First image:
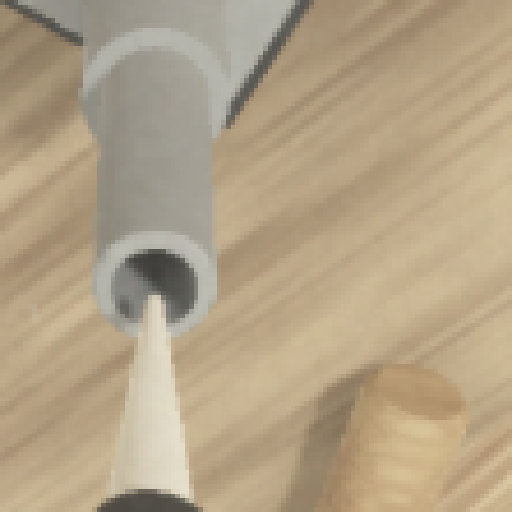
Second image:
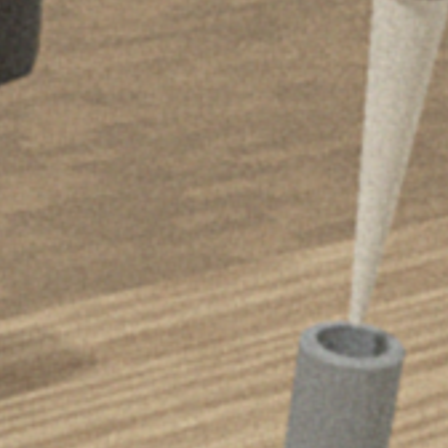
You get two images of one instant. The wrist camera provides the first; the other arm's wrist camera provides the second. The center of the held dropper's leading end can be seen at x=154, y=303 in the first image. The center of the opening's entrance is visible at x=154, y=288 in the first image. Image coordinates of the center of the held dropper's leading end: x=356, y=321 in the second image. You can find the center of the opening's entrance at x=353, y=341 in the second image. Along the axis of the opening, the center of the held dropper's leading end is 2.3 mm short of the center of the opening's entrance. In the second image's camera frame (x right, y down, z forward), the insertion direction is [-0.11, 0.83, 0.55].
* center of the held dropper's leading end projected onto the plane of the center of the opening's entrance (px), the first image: x=154, y=289

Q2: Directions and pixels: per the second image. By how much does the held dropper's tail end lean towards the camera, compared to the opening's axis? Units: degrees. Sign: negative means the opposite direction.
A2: +2
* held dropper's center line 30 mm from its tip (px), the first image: x=149, y=498
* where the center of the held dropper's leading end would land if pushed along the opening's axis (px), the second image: x=353, y=341
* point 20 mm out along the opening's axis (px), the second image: x=382, y=157
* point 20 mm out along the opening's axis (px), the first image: x=154, y=417
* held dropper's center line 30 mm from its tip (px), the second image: x=405, y=38

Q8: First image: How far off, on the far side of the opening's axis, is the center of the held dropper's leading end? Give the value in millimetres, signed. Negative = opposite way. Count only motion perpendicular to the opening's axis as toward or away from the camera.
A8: 0
